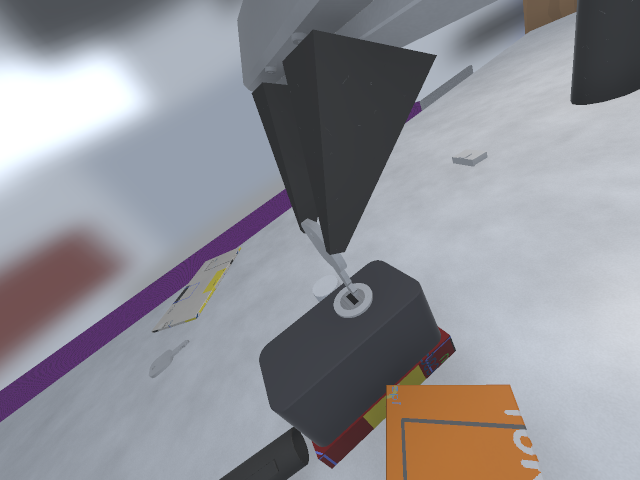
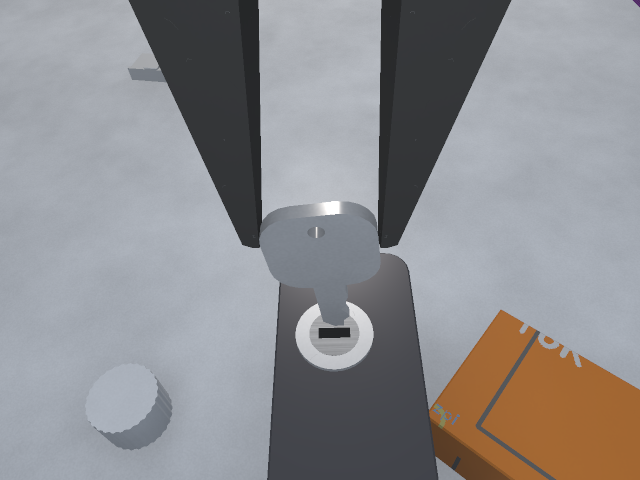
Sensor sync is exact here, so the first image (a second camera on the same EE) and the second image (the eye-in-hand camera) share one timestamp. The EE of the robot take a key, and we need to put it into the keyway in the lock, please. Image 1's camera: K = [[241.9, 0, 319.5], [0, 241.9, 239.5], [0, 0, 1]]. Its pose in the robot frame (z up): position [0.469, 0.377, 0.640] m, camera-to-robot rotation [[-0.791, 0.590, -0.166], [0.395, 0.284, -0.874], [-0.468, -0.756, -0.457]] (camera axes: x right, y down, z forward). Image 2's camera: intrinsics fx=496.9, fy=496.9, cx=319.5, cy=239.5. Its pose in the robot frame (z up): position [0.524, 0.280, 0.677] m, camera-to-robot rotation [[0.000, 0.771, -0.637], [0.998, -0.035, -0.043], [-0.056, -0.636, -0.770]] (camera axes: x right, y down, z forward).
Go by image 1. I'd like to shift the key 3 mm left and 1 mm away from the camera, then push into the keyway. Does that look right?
No. Tilt the key's tail end 5° toward the camera, pivoting on its tip. Then make that move, and push it straight in.
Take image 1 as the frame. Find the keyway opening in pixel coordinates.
(352, 298)
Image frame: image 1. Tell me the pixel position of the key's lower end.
(356, 294)
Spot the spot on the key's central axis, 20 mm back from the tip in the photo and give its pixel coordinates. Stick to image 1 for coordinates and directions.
(338, 267)
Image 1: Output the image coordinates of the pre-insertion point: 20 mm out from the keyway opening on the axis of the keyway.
(336, 273)
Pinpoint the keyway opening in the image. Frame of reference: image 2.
(334, 332)
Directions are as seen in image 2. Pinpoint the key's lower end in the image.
(339, 321)
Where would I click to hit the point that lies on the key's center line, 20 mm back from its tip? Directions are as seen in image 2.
(330, 283)
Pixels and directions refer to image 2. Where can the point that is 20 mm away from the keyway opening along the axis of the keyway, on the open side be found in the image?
(331, 295)
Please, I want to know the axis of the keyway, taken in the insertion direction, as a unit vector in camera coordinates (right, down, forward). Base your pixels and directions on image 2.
[0.06, 0.64, 0.77]
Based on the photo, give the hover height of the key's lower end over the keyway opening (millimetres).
2
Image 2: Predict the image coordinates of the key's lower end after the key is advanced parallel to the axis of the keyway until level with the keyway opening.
(339, 324)
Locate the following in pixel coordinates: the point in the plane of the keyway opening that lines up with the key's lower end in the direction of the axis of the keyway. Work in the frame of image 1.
(357, 297)
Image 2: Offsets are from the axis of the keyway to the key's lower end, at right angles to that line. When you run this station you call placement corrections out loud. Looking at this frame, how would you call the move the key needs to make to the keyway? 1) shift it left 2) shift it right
1
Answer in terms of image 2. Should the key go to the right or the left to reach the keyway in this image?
The left
